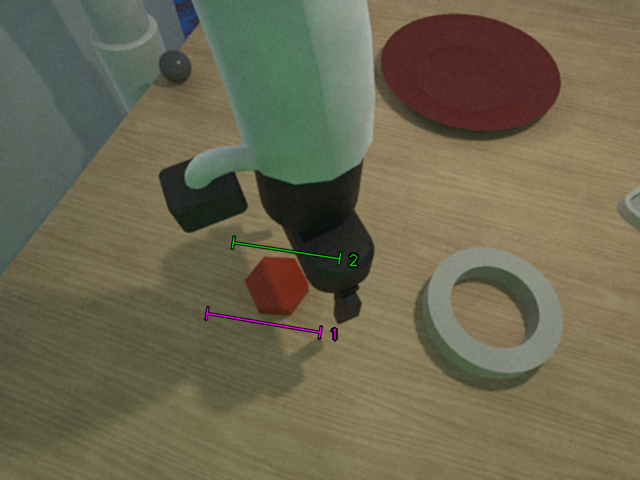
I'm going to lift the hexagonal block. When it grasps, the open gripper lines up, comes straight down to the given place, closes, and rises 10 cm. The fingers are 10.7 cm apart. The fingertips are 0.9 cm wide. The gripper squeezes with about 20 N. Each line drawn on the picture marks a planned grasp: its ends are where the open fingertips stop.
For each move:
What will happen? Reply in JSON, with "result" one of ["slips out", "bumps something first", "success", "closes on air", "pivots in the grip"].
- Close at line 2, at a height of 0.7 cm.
{"result": "closes on air"}
